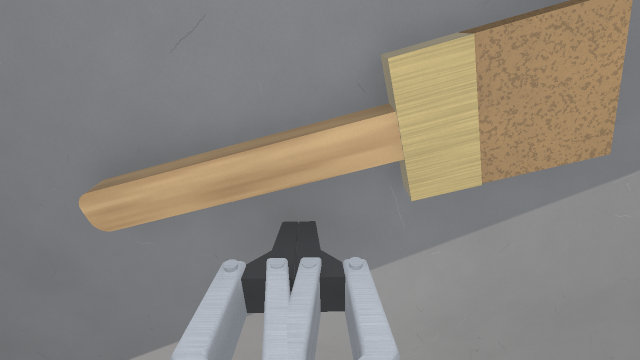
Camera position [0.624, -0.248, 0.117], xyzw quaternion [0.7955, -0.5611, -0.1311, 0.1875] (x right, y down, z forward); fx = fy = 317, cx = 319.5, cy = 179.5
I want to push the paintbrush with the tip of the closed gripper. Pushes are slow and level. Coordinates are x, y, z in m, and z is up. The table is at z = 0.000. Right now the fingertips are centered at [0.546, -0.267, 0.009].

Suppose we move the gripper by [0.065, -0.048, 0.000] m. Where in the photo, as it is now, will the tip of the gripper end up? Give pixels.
[484, 133]

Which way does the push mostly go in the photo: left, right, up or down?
right

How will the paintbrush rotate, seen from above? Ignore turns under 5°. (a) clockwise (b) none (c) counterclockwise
c

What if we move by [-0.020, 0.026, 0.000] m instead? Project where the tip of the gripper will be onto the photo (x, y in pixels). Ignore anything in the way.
[228, 256]

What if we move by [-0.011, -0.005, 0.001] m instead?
[303, 260]
